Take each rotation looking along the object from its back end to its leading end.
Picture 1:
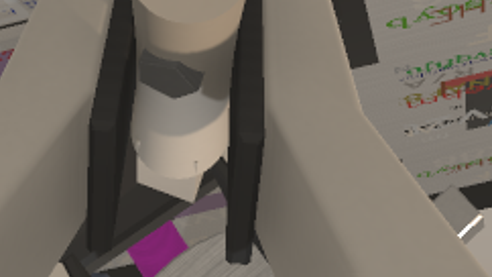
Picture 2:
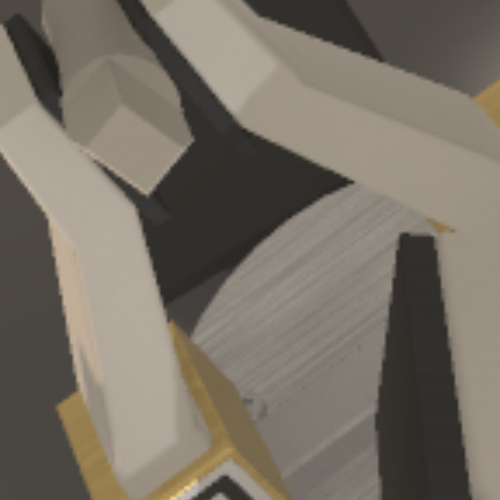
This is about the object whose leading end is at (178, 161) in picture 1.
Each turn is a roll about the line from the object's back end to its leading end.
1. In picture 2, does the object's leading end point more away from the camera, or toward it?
Toward
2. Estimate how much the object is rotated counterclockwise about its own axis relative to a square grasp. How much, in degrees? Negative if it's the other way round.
-15
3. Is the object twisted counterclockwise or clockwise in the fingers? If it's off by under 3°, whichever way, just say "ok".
Clockwise
